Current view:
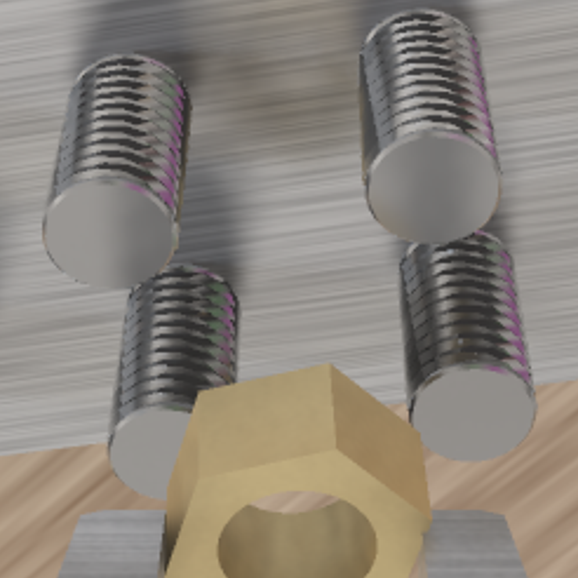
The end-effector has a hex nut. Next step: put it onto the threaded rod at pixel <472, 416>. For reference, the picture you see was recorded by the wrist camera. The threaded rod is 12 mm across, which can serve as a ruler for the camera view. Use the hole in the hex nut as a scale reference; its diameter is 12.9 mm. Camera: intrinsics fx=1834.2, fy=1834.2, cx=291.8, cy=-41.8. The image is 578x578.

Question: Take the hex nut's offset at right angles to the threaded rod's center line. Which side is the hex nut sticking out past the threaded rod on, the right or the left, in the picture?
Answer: left
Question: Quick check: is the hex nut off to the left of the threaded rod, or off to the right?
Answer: It's off to the left.
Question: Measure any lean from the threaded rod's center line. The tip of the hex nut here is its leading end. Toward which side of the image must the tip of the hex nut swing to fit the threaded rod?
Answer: Right
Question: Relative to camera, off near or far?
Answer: Near
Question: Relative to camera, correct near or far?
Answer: Far
